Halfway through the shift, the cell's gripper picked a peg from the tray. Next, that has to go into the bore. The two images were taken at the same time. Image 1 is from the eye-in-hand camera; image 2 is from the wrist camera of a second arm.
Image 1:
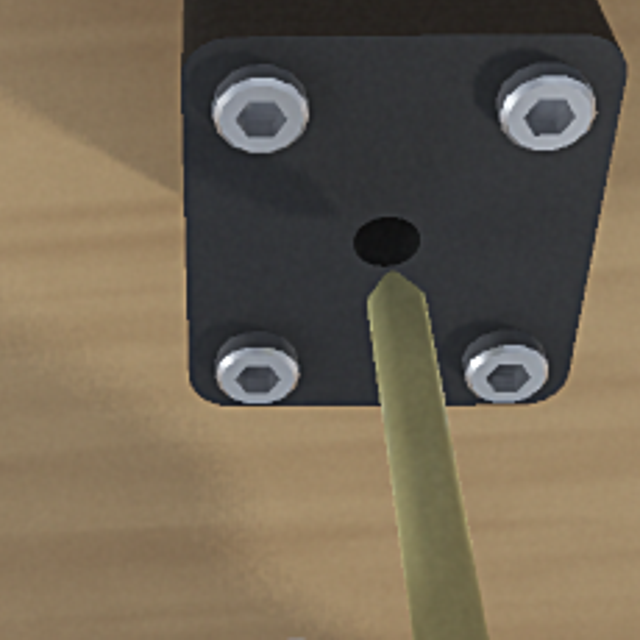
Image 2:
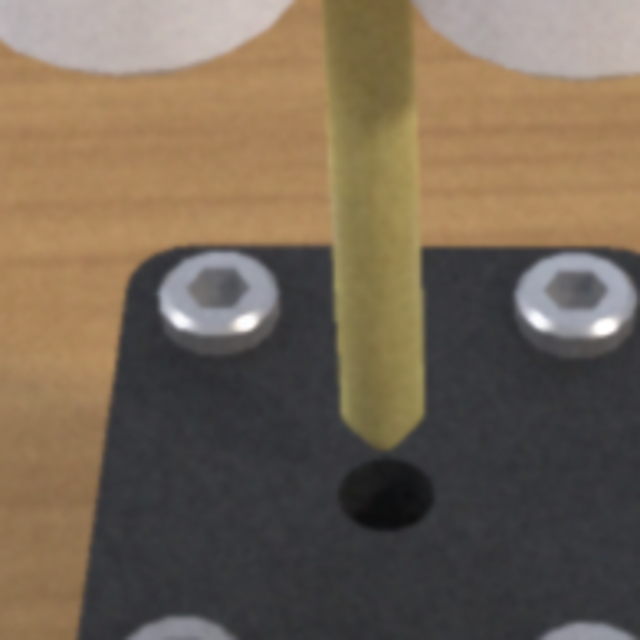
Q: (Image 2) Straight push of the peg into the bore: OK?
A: Yes. It's lined up and straight, so push it straight in.
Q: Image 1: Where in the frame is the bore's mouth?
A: (386, 242)
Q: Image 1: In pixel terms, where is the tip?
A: (392, 278)
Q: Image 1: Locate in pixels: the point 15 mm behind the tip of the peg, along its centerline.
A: (420, 451)
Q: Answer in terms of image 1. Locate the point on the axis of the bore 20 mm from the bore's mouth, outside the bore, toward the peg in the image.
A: (424, 469)
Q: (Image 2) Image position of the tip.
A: (383, 440)
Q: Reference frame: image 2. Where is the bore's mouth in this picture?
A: (386, 494)
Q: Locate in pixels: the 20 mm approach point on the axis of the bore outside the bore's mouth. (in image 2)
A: (377, 211)
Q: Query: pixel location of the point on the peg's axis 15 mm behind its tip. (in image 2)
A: (375, 224)
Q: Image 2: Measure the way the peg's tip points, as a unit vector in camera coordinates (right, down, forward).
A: [0.05, 0.73, 0.68]
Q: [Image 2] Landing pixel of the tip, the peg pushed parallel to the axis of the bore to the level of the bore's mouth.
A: (385, 491)
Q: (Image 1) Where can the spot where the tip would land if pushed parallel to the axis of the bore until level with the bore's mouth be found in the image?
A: (386, 240)
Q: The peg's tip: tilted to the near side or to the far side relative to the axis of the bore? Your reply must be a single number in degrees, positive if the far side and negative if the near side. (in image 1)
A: 0
